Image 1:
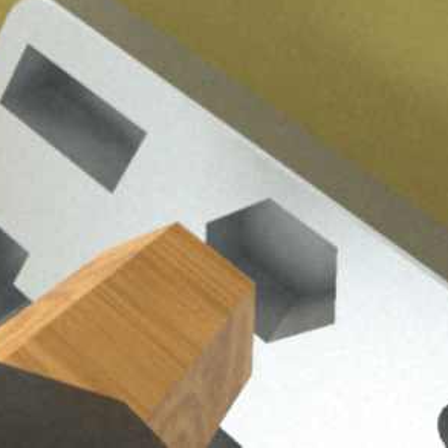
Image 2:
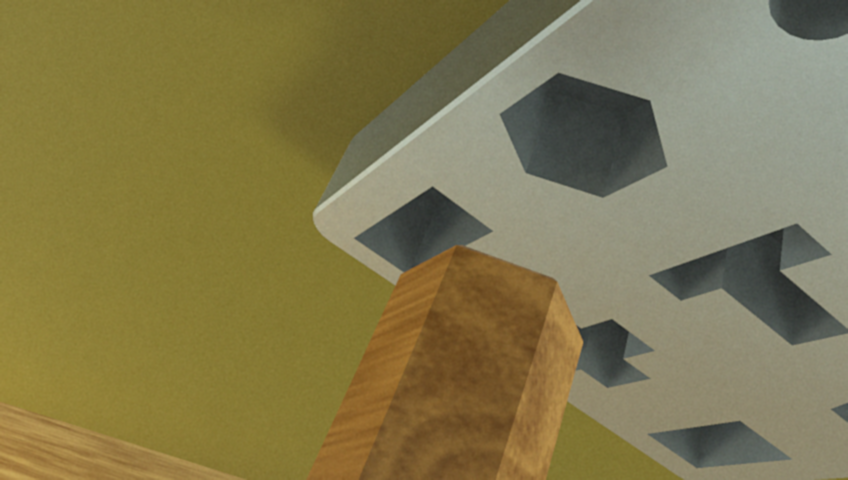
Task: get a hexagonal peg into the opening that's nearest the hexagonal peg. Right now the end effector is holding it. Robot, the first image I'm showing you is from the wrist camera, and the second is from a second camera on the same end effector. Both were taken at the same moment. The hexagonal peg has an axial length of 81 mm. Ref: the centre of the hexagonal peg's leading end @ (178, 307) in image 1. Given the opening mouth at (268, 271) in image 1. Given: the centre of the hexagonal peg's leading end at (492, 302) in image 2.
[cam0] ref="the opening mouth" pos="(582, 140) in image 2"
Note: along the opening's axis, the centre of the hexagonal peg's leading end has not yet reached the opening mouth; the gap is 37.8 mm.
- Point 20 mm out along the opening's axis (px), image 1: (238, 308)
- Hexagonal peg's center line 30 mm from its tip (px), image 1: (105, 383)
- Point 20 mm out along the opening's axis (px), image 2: (558, 218)
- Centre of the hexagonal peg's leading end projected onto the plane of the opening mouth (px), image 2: (544, 147)
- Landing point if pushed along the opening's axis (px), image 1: (244, 238)
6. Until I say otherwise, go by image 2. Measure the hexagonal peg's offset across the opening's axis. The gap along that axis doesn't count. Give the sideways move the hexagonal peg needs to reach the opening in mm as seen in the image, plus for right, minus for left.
+6.7 mm
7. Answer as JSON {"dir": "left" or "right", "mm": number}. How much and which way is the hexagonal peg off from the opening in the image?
{"dir": "left", "mm": 6.7}
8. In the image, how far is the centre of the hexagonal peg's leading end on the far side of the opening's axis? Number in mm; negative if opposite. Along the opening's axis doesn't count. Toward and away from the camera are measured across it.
5.2
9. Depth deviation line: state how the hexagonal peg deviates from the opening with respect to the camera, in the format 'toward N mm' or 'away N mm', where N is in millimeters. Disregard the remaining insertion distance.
away 5.2 mm
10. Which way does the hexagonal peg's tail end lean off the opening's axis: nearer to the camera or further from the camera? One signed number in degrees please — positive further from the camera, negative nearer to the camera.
-1
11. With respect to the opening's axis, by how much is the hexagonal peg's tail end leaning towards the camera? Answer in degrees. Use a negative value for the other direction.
1
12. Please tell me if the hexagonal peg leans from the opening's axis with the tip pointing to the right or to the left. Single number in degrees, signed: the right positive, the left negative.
1
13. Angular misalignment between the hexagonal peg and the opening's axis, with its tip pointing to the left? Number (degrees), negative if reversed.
-1
